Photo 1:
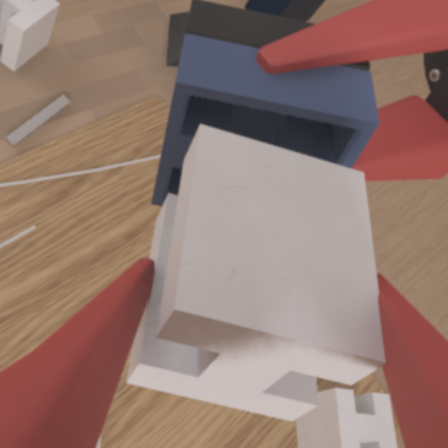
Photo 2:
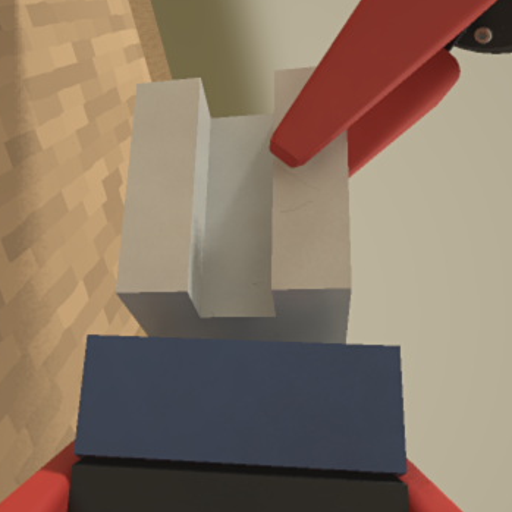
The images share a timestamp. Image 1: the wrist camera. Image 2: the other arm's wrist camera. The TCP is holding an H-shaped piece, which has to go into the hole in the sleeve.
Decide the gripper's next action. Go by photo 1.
Roll the H-shaped piece 7.1° anticlockwise, as seen from its back end. Then slide it straight in.

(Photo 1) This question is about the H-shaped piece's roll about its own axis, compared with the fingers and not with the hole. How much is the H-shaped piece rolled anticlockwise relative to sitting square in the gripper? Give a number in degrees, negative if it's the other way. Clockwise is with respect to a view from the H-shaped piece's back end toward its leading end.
-20.9
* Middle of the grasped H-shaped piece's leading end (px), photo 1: (251, 198)
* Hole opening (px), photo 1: (251, 168)
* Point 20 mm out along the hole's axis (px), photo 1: (248, 230)
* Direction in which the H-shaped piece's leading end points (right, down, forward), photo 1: [0.13, -0.75, 0.65]
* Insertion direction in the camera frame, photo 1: [0.13, -0.75, 0.65]
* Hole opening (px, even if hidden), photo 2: (238, 379)
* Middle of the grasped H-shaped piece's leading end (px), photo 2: (241, 329)
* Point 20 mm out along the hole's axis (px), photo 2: (241, 284)
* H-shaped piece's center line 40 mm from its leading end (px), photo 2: (247, 156)
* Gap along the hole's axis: 10 mm
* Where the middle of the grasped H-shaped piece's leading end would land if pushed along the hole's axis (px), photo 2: (240, 379)
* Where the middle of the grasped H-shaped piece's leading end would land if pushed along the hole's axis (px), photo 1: (252, 168)
